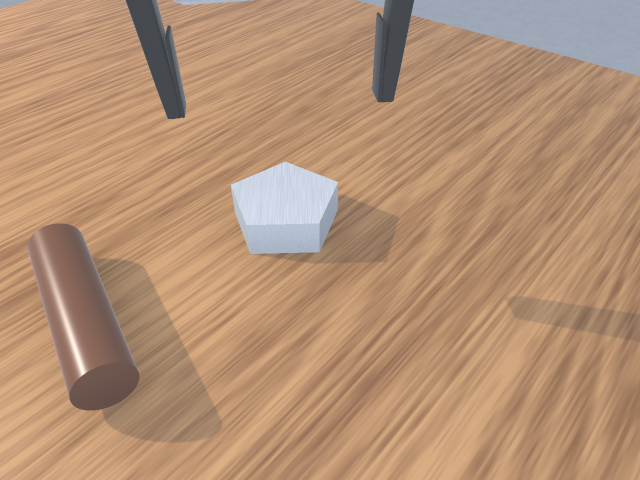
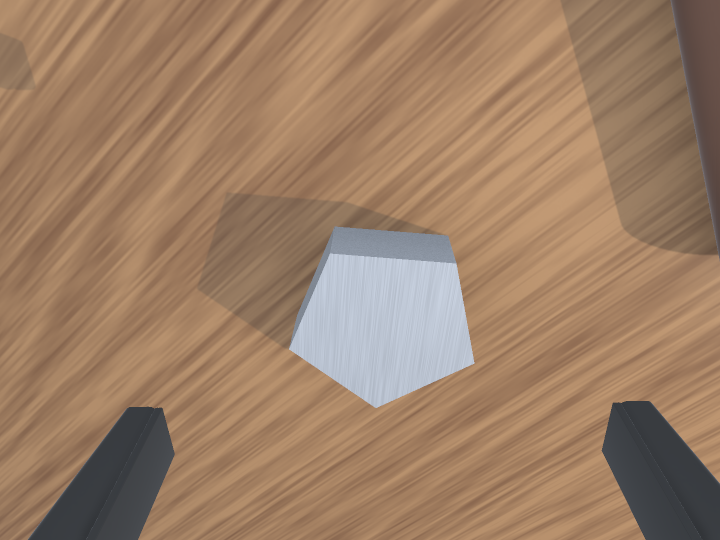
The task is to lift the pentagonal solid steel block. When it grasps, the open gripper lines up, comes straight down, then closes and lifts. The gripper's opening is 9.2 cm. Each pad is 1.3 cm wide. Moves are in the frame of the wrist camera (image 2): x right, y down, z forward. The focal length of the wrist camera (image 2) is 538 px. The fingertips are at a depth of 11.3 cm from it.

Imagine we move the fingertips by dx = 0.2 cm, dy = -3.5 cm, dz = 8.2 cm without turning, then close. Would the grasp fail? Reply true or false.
false
